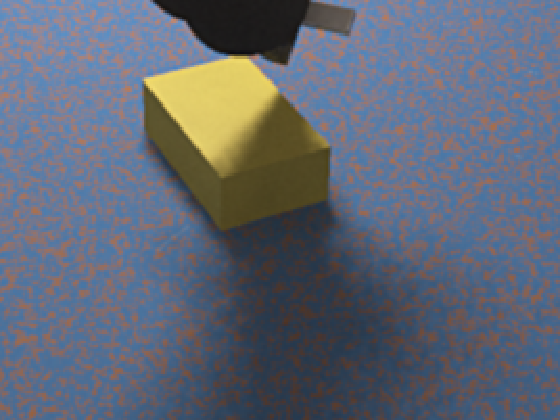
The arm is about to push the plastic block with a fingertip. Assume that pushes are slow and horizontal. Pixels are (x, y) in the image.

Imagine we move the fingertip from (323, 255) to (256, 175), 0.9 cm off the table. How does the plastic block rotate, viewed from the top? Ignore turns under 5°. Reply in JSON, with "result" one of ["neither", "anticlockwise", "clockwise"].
{"result": "neither"}
